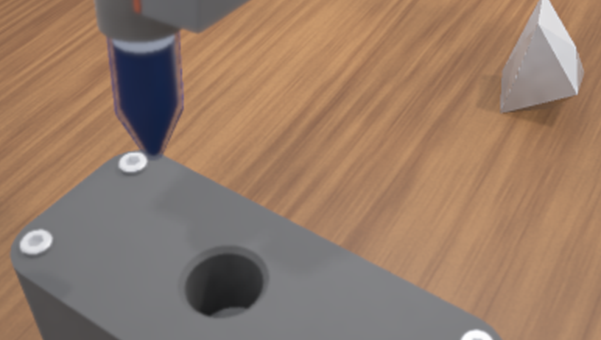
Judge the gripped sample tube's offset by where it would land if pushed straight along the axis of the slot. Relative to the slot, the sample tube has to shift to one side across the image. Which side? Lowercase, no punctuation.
right
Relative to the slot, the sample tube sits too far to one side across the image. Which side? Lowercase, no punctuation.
left
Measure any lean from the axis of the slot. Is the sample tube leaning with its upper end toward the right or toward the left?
Its upper end is leaning toward the right.
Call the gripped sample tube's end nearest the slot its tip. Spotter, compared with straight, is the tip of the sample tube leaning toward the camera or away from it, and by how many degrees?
Toward the camera, 5.1°
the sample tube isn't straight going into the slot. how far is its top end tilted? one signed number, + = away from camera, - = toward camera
+5.1°
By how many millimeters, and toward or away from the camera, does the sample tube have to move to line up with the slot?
7.4 mm toward the camera.
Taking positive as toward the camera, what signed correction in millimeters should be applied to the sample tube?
+7.4 mm
